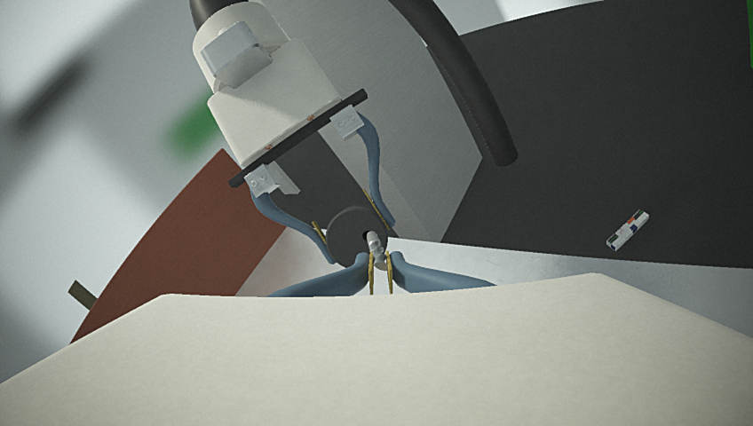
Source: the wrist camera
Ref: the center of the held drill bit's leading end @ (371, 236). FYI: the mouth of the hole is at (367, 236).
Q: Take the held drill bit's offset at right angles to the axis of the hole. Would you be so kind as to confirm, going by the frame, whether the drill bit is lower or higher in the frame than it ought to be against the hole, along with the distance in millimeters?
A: Higher, 2.0 mm

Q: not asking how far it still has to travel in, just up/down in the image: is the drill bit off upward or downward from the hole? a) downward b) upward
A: b

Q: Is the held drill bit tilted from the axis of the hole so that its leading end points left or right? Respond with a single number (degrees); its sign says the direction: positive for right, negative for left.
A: -4

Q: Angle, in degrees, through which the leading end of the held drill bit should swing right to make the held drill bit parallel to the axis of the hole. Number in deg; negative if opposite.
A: 4

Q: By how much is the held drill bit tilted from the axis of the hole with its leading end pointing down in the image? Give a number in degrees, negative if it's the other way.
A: 0

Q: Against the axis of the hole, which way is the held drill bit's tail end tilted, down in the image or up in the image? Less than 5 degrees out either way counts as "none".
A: none
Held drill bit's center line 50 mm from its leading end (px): (377, 253)
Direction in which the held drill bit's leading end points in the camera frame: [-0.06, -0.07, 1.00]
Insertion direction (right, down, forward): [0.00, -0.08, 1.00]

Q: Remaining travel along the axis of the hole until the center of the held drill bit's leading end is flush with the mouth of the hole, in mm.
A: Can't tell exactly when looking along the axis: about 0 to 20 mm. A side view would help.
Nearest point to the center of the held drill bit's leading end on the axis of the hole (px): (366, 239)
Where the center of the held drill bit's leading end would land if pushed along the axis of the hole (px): (372, 232)
